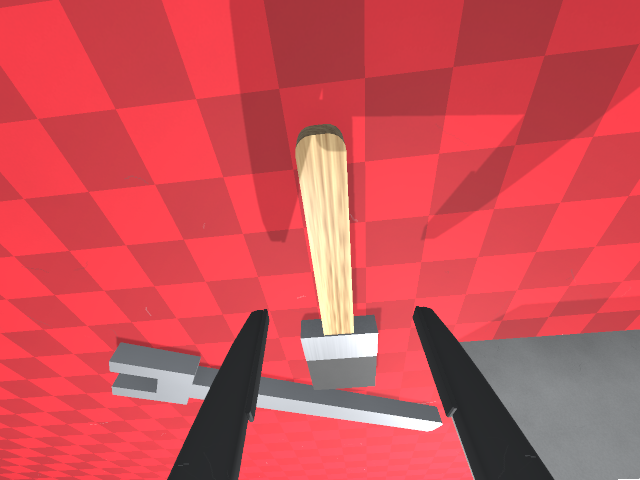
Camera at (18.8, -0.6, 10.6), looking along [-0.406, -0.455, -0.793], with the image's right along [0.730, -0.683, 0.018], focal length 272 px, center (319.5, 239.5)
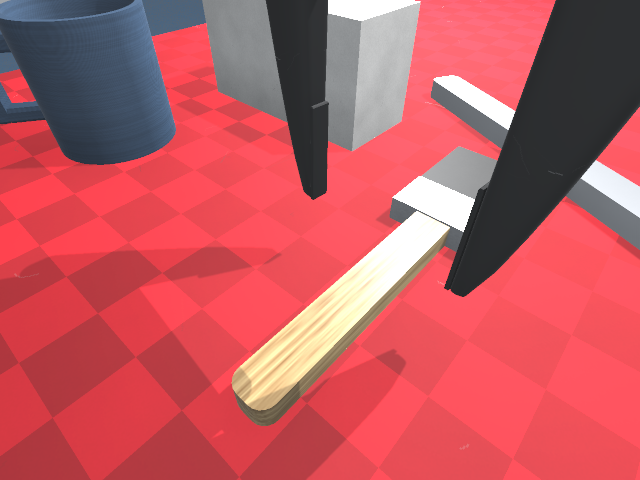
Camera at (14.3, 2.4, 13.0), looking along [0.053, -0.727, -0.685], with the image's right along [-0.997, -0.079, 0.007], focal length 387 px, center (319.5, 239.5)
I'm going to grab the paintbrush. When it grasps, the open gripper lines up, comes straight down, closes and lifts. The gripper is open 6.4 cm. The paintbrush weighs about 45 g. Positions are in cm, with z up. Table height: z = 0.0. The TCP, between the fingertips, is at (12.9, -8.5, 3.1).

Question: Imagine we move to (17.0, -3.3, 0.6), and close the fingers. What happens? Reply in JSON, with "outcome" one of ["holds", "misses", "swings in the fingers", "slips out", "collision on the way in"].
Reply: {"outcome": "holds"}

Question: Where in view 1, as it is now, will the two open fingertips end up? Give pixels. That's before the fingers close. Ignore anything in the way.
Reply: (241, 143) and (415, 140)
